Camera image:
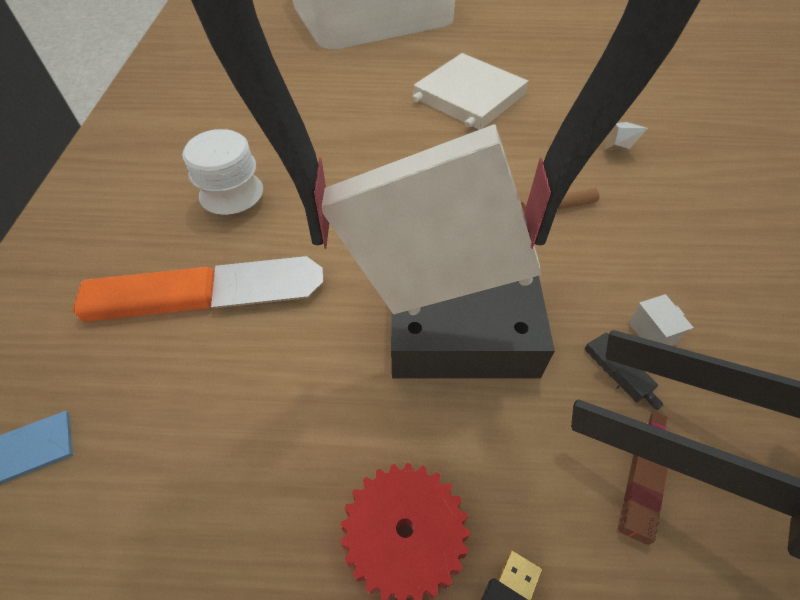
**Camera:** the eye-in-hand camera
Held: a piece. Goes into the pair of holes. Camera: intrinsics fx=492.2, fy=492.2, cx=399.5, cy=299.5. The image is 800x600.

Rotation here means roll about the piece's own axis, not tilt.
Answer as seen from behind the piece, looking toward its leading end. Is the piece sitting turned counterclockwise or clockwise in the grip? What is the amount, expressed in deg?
clockwise, 1°
